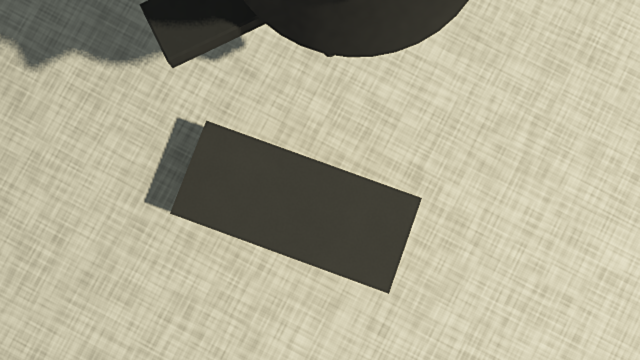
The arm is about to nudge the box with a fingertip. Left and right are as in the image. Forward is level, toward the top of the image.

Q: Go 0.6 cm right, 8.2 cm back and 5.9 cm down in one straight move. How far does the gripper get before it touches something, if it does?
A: About 9.3 cm
